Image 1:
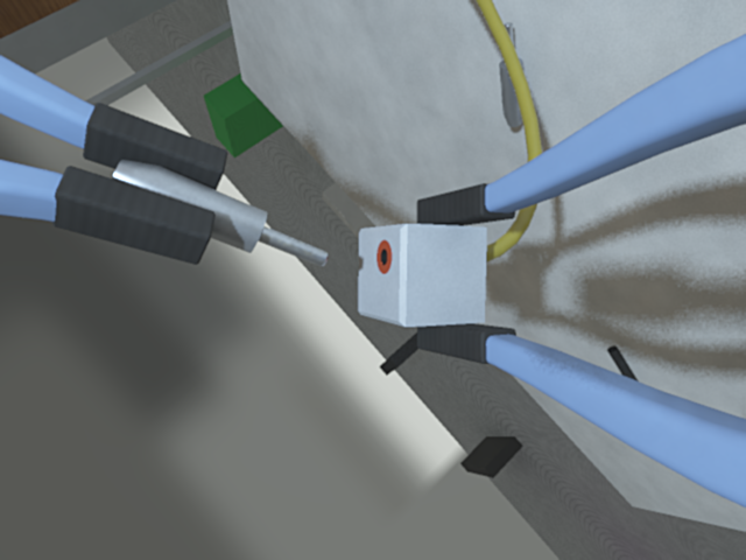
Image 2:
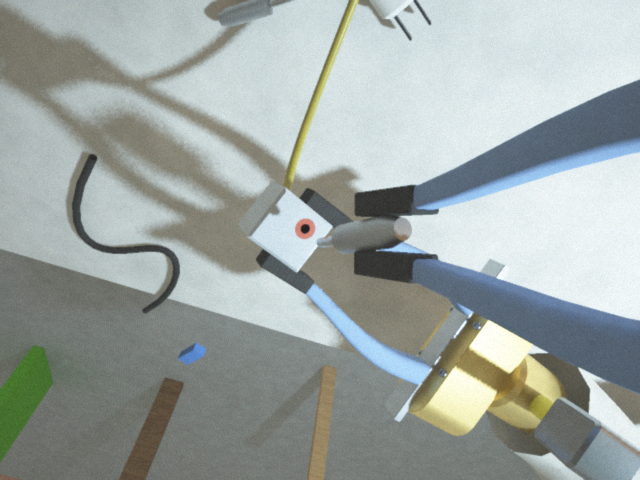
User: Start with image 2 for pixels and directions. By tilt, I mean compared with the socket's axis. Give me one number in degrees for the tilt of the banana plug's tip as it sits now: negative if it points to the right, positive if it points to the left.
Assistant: +11.1°
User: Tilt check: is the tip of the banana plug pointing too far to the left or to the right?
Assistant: left
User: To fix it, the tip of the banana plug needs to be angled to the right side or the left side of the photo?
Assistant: It needs to be angled to the right side.
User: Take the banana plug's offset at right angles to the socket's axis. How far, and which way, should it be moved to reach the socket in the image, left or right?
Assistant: 0.7 mm left
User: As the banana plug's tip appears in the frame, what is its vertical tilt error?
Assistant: Tip tilted down
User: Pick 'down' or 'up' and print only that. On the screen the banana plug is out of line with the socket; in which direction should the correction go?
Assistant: up
